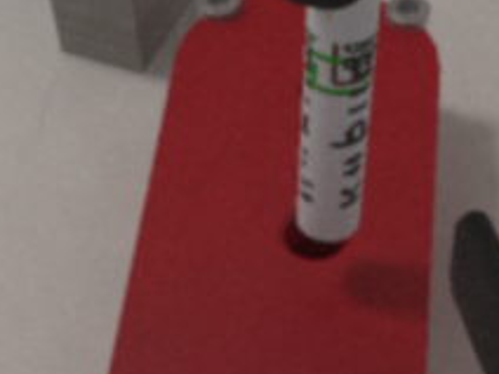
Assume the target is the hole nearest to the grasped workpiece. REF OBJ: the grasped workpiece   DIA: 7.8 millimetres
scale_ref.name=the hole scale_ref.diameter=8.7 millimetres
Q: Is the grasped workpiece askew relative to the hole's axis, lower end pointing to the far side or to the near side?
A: Near side

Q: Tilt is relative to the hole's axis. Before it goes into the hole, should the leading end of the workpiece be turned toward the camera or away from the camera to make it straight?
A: away

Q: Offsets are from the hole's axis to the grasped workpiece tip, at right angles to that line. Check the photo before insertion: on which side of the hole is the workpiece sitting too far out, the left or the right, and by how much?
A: The right, 1.6 mm

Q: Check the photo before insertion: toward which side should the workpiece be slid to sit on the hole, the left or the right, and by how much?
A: The left, 1.6 mm

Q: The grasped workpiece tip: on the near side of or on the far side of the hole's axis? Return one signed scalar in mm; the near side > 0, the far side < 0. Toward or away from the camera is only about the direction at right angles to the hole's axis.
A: 6.4

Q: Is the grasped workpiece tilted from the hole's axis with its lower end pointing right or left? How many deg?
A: 3° left

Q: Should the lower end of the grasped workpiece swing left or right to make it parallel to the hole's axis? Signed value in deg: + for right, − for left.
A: 3
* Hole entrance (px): [315, 231]
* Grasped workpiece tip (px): [328, 219]
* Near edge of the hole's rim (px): [315, 256]
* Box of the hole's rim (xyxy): [283, 206, 347, 256]
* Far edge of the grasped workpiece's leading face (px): [327, 197]
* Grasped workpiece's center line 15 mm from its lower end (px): [334, 128]
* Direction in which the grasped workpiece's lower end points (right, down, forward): [0.00, 0.66, 0.75]
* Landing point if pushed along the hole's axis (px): [327, 268]
